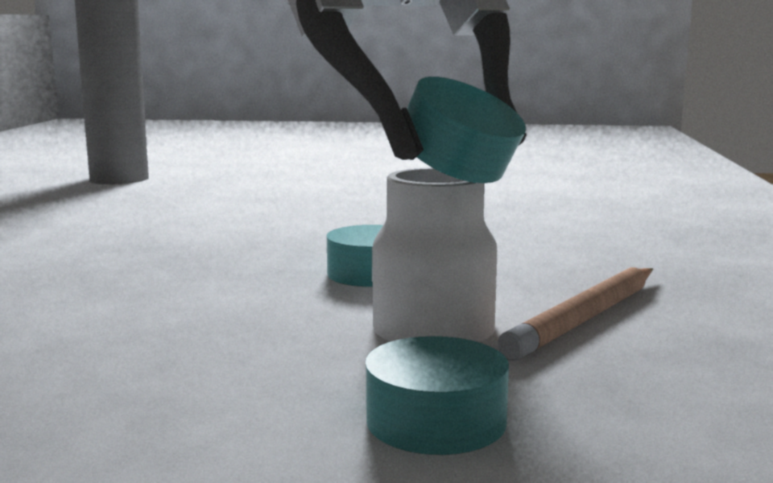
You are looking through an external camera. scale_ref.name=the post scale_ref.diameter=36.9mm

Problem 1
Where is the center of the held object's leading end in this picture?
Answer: (450, 151)
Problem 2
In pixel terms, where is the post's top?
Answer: (435, 175)
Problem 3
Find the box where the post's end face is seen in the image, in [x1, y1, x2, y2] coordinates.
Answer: [388, 167, 483, 184]
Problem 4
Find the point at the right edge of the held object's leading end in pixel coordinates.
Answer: (503, 171)
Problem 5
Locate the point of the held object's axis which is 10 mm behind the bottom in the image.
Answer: (461, 127)
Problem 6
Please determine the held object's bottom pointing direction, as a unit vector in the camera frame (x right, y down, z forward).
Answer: [-0.35, 0.79, 0.50]
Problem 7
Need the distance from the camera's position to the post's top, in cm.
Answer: 32.0 cm
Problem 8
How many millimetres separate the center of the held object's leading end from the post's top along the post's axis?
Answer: 10.1 mm
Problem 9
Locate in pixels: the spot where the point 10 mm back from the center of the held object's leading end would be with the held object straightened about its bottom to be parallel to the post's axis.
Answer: (451, 123)
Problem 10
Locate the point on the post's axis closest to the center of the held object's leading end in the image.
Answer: (436, 148)
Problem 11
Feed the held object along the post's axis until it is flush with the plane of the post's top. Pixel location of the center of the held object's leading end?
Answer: (450, 178)
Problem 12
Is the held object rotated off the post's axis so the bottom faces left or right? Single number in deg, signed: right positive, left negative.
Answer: -22
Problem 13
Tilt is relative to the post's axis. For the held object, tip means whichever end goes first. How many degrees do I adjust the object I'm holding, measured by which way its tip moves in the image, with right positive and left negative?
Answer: 22°
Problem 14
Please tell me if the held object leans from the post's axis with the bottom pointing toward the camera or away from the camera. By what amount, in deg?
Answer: 16° away
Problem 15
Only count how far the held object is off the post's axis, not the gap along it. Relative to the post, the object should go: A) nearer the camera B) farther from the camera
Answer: B
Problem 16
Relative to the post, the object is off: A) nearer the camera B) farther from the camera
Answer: A
